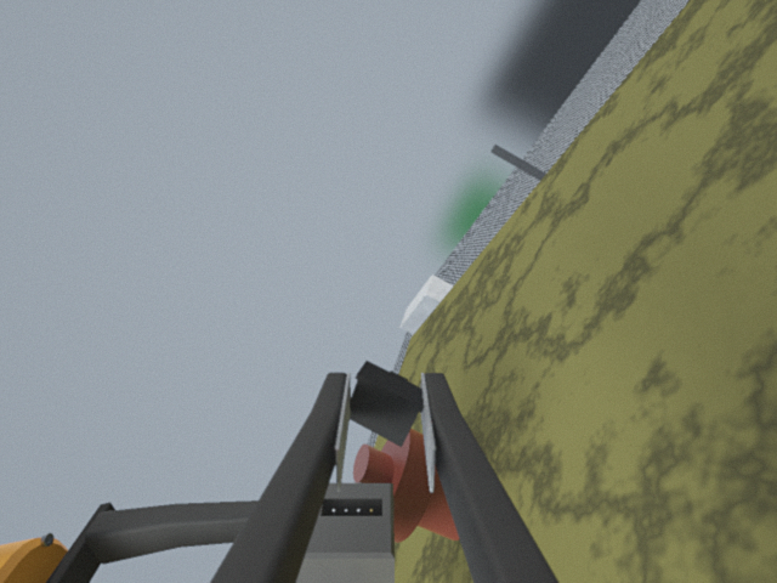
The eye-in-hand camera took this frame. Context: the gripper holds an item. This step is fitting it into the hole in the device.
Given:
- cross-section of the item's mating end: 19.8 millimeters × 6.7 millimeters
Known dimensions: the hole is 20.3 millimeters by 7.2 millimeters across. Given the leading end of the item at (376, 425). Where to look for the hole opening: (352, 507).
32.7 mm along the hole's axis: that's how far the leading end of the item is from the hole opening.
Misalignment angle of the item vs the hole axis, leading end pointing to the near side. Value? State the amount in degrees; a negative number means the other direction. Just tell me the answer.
-12

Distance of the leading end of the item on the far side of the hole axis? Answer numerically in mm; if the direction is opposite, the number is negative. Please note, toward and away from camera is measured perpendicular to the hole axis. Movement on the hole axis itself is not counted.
+1

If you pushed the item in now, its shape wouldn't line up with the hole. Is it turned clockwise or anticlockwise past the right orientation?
It's turned clockwise past it.

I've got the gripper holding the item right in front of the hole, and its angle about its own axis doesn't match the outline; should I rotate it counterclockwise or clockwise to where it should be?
Rotate it 20° counterclockwise.

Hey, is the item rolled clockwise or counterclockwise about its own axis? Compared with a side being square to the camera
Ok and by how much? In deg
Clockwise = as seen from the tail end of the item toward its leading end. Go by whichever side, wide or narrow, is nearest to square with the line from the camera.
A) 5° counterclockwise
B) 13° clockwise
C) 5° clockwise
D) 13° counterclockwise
C

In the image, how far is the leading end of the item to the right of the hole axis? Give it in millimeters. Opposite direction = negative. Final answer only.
+8

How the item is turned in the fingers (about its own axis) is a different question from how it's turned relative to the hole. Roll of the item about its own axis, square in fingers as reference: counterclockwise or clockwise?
Clockwise

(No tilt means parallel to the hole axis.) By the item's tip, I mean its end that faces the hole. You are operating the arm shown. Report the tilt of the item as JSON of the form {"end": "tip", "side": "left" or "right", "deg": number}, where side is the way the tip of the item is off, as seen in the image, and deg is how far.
{"end": "tip", "side": "left", "deg": 16}

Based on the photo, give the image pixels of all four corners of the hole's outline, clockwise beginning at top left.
(323, 498), (382, 498), (382, 516), (320, 516)

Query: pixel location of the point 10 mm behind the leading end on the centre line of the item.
(385, 403)

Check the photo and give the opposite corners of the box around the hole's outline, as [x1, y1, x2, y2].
[320, 498, 382, 516]

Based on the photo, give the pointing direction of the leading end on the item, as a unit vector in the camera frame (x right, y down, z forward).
[-0.29, 0.79, 0.53]

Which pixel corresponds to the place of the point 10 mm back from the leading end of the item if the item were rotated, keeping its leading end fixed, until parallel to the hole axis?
(376, 398)

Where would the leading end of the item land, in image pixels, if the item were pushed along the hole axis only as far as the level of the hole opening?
(376, 503)
